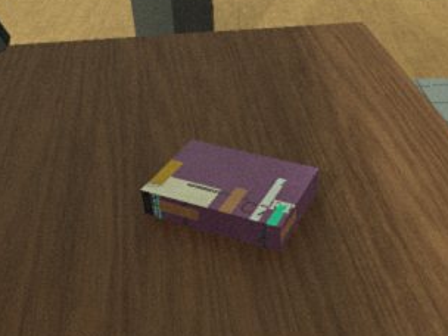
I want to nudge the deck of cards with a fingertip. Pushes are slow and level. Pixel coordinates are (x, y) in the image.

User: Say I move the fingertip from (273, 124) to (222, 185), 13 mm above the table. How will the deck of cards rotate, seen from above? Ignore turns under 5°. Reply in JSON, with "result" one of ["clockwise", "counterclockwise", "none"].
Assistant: {"result": "counterclockwise"}
